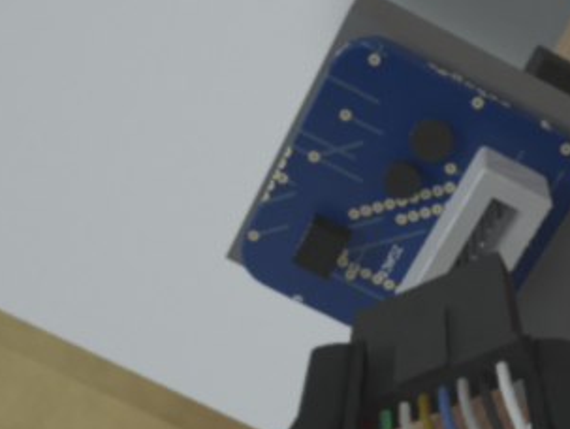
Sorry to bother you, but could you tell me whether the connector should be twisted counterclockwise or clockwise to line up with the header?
Counterclockwise
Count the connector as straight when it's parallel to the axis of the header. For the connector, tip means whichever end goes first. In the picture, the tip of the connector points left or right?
left
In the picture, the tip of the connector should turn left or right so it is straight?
right
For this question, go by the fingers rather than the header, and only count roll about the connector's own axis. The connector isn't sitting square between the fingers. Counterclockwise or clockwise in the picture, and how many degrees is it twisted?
Counterclockwise, 24°
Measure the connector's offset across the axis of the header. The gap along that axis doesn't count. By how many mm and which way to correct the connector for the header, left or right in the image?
6.4 mm right
